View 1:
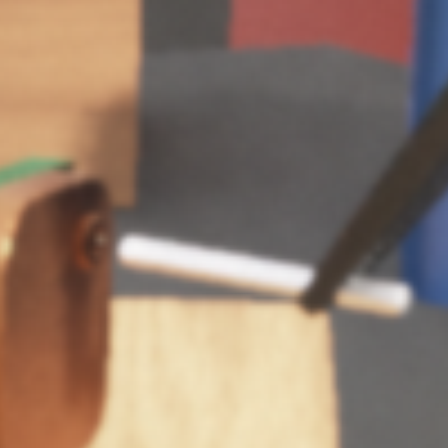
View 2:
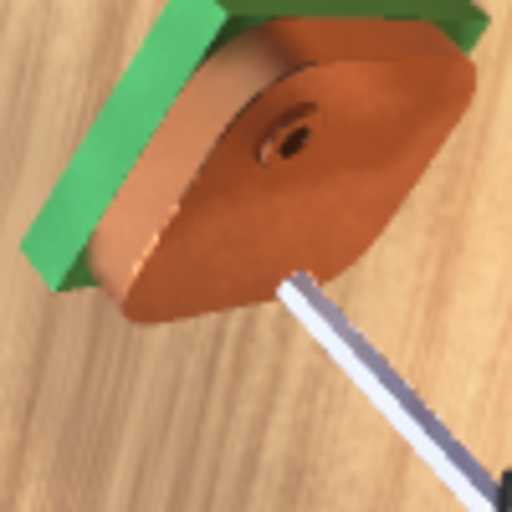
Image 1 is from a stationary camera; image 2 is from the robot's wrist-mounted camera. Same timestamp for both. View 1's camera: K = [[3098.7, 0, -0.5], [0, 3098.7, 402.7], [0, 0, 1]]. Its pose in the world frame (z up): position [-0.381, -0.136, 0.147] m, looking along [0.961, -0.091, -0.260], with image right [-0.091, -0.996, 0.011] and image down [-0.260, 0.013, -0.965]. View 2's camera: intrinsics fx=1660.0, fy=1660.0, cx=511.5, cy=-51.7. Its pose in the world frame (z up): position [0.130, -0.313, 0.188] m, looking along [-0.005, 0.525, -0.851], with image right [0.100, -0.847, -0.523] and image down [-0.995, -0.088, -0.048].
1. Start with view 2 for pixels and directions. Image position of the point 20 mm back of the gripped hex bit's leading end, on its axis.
(410,415)

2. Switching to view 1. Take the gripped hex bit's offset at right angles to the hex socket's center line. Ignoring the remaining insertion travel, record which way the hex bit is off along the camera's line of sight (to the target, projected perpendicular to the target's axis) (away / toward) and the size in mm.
Toward, 11.2 mm

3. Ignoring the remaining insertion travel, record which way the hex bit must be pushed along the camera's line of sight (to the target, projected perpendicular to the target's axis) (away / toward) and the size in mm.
Away, 11.2 mm

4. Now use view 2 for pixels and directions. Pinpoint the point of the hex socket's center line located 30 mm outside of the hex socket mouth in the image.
(469,332)

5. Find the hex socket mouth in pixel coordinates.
(294,142)

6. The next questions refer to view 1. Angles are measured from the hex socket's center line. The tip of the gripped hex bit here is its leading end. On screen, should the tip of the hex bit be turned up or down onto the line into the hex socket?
down

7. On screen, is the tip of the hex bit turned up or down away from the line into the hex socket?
up

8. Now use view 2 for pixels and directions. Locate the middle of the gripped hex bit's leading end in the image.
(291,282)

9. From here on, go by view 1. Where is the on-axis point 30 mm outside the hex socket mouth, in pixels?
(268,262)

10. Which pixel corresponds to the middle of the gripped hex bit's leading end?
(126,250)

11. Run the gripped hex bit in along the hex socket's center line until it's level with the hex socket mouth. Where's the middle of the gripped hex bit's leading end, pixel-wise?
(66,243)

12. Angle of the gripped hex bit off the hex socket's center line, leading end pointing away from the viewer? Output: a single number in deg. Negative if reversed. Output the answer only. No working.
0

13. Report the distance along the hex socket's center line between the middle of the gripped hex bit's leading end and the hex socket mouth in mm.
10.5 mm

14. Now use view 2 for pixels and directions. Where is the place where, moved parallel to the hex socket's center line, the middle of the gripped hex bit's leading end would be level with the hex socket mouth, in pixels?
(235,217)

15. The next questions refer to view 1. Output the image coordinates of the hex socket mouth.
(95,242)

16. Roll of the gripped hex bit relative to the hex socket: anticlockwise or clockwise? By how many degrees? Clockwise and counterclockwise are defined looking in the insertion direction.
Hard to tell from this view: somewhere between 18 deg clockwise and 21 deg anticlockwise. A closer look or another angle would help.

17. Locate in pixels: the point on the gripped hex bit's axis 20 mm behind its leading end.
(242,271)
